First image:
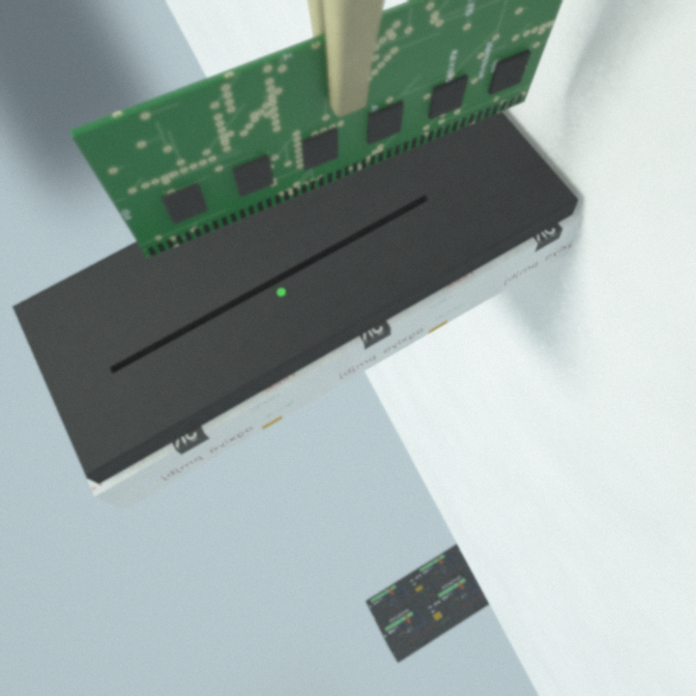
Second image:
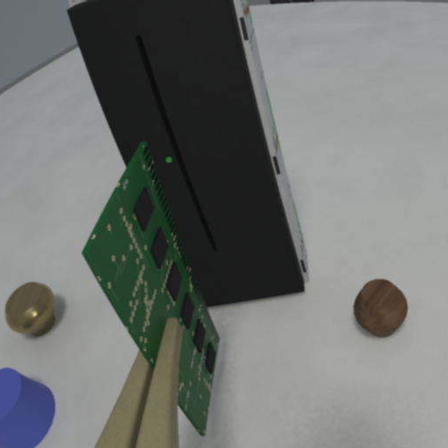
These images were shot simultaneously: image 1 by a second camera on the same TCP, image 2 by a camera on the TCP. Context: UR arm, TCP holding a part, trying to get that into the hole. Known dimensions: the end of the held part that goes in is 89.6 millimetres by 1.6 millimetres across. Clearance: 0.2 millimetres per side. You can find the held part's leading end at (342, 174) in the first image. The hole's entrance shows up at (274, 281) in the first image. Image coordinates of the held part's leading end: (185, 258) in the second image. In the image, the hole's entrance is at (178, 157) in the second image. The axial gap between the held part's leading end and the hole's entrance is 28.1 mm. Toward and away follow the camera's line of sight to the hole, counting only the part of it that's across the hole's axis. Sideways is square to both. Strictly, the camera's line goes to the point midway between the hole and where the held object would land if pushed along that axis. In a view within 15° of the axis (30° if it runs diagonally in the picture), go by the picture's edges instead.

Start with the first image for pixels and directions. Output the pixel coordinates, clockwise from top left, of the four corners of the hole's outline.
(115, 363), (419, 197), (423, 203), (119, 370)

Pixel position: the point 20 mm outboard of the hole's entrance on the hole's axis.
(258, 239)

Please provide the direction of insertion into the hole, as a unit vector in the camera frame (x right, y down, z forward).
[0.07, 0.37, 0.93]

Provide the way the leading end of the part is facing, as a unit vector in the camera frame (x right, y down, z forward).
[0.00, 0.31, 0.95]

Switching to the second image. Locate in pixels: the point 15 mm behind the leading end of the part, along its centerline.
(175, 294)

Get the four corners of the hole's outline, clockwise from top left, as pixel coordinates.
(136, 41), (142, 40), (217, 248), (212, 249)

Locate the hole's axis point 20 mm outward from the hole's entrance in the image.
(167, 190)

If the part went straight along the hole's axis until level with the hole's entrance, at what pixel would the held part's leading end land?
(196, 206)

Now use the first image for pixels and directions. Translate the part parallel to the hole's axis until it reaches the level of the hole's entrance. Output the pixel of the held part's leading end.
(351, 241)

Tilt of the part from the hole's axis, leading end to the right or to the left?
left

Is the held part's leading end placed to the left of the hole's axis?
no

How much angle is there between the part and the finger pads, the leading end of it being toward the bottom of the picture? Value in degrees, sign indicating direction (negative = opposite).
0

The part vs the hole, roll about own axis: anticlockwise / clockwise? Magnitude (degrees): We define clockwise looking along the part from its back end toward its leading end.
5° clockwise

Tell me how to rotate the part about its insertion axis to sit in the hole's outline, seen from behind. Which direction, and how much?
Counterclockwise, 5 degrees

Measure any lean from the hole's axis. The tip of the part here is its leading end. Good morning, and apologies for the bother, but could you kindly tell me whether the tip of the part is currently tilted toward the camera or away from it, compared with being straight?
Away

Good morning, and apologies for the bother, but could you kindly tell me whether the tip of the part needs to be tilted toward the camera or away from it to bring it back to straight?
Toward

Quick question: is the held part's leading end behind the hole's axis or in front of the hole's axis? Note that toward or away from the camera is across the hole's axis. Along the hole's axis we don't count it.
behind

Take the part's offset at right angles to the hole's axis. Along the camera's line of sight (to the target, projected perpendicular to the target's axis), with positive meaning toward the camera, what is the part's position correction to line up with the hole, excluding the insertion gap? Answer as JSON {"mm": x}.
{"mm": 5.8}

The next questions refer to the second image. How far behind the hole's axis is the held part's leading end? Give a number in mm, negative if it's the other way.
+18.8

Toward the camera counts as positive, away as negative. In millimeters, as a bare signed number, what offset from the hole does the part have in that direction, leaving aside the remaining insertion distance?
-18.8

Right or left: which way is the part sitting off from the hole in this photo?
right

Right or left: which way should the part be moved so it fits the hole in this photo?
left

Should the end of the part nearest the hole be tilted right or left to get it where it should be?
left
